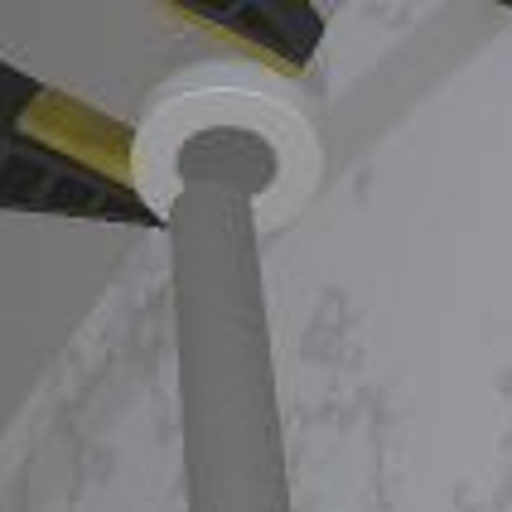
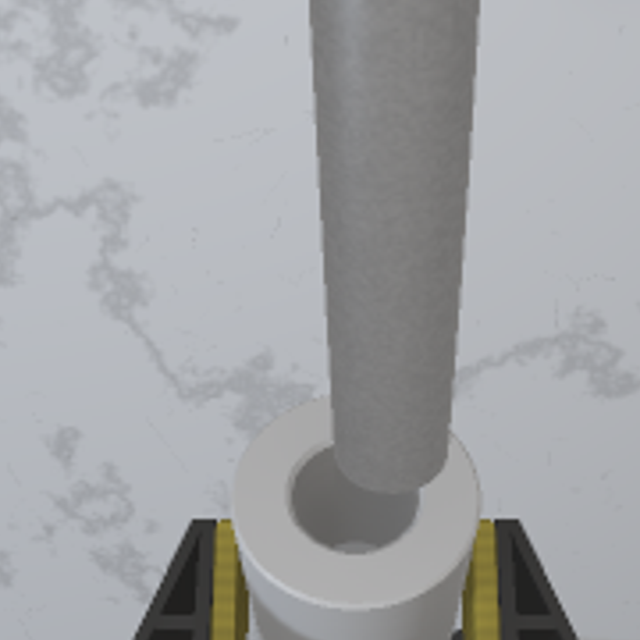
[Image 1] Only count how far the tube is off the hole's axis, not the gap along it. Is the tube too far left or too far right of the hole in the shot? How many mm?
Left, 1.0 mm
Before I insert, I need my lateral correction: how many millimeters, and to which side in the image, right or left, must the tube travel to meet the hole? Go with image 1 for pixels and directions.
1.0 mm, right
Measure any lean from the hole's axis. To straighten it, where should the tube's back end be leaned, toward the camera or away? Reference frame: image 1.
It should be leaned toward the camera.
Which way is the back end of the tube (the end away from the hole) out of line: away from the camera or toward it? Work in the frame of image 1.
Away from the camera
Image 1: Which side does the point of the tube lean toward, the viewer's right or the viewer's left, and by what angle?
The viewer's left, 7.7°
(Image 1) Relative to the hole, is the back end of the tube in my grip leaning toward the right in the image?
Yes
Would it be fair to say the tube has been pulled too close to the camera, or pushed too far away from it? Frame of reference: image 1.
pushed
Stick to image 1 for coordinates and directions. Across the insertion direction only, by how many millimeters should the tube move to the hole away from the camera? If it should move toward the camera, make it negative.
-3.0 mm
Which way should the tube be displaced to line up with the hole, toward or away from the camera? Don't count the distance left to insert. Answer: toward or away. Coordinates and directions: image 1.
toward
